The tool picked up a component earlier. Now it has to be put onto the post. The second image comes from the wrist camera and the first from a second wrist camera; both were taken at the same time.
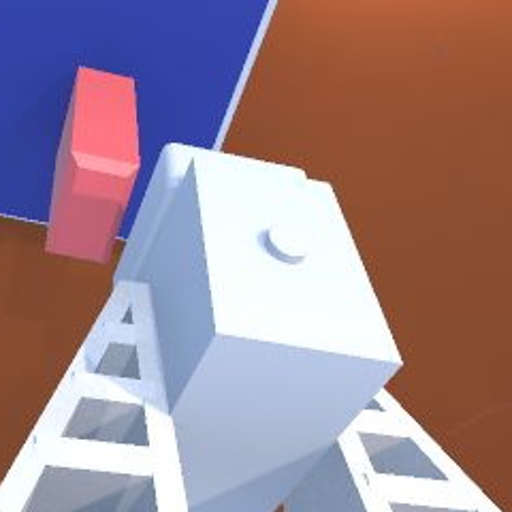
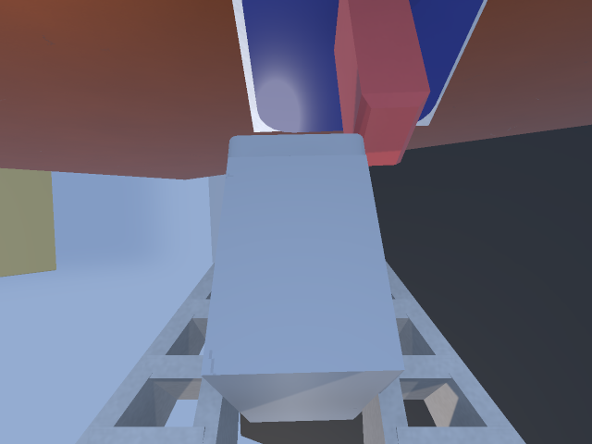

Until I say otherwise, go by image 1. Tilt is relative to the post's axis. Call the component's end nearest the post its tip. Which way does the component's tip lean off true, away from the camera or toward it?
Toward
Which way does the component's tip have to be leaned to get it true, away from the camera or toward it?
Away
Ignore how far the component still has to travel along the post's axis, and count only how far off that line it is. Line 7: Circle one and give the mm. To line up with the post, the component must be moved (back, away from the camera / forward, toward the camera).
Back, away from the camera, 1 mm
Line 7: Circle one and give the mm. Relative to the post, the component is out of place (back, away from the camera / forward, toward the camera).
Forward, toward the camera, 1 mm
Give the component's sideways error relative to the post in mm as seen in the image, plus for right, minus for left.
+19 mm
